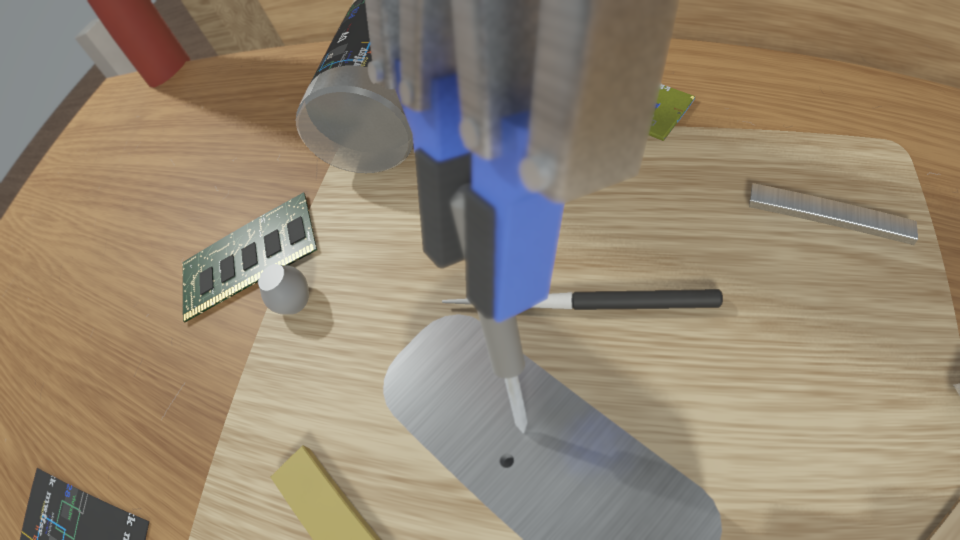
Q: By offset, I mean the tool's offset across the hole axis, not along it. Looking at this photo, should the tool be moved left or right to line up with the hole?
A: It should be moved left.
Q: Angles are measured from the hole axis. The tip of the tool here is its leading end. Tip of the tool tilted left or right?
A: Left
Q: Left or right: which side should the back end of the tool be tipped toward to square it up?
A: Left
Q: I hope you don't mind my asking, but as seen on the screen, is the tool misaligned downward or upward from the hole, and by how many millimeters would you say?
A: Upward, 8 mm
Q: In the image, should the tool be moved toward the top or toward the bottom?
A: Bottom
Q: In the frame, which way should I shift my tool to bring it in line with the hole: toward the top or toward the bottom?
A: bottom
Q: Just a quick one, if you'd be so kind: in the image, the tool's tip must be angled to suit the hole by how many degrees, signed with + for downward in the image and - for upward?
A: -20°
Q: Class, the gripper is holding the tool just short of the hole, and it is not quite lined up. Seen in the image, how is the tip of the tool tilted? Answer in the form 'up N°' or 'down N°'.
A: down 20°
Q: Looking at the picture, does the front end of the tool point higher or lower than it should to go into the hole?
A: lower
